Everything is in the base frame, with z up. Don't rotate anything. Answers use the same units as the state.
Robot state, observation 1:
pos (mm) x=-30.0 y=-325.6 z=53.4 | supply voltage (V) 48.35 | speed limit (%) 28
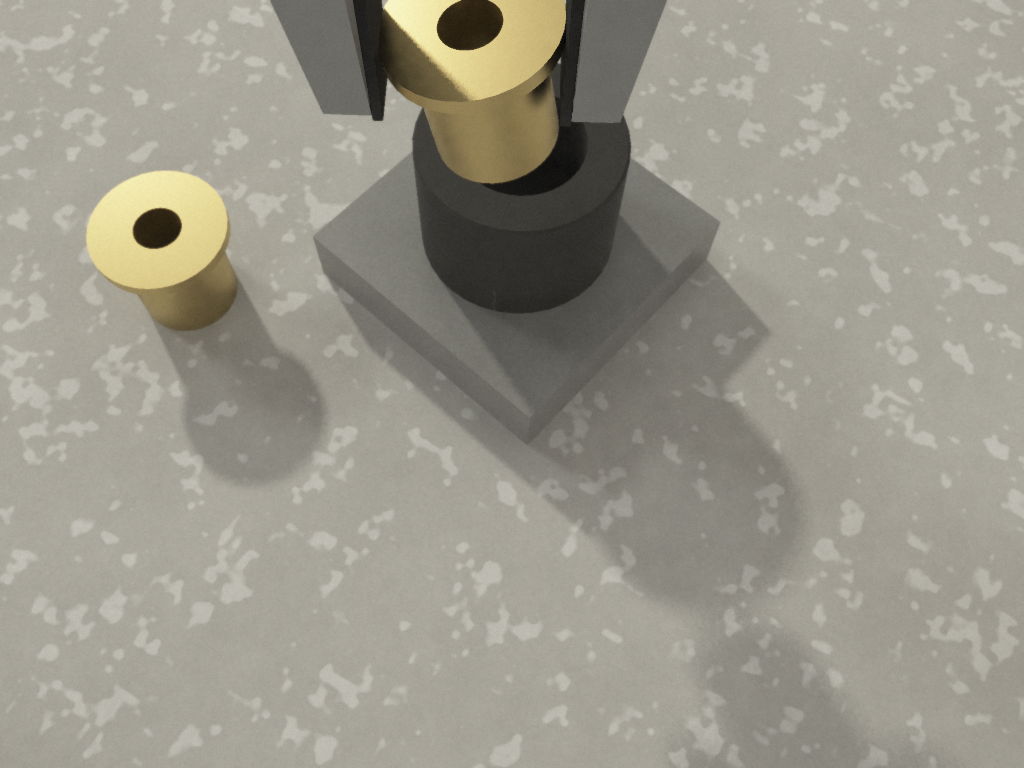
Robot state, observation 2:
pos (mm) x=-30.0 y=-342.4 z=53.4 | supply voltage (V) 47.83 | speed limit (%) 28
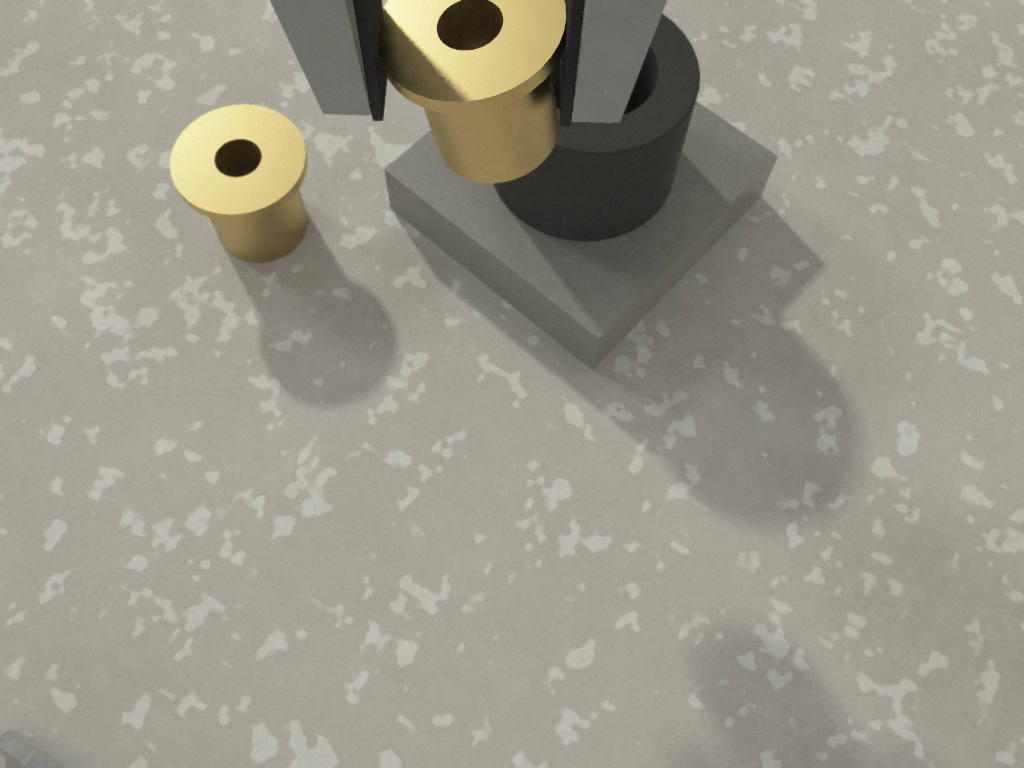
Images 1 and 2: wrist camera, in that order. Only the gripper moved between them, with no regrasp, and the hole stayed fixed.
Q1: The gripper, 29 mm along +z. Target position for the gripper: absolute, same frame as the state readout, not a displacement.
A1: x=-30.0 y=-342.4 z=82.4
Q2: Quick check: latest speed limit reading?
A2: 28%
